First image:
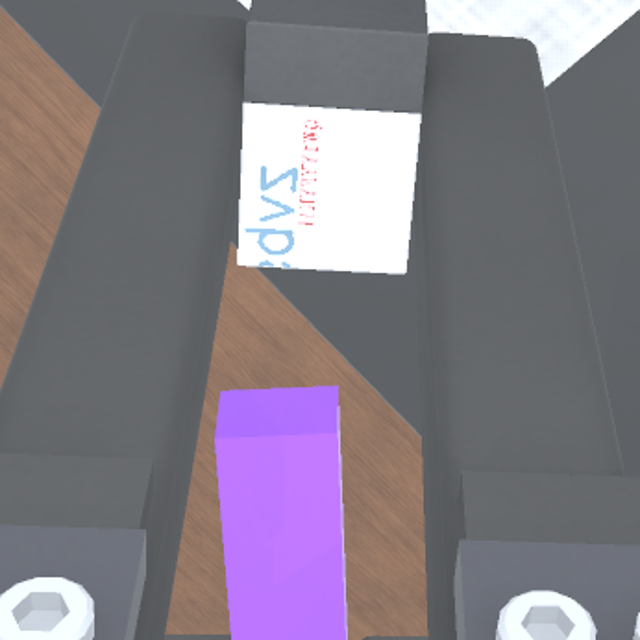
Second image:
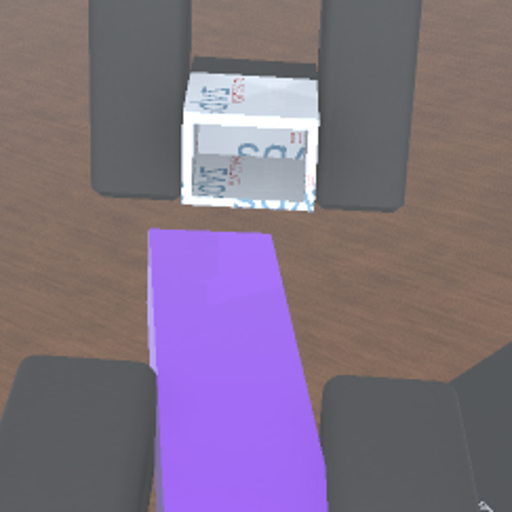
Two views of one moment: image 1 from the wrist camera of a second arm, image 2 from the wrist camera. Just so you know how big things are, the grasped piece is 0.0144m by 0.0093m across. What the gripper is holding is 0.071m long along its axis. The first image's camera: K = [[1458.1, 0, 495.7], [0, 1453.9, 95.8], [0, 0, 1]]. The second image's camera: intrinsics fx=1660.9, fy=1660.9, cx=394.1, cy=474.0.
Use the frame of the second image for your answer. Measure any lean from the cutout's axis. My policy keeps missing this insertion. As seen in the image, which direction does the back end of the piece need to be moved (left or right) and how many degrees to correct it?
Left, 5 degrees
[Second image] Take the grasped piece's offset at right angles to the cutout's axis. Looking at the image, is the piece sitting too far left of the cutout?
Yes
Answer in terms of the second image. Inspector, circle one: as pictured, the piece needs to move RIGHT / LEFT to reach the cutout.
Right
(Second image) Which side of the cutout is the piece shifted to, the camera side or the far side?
The far side, 4.5 mm.
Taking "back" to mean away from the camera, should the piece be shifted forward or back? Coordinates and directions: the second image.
forward
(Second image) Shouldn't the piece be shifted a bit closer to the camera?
Yes
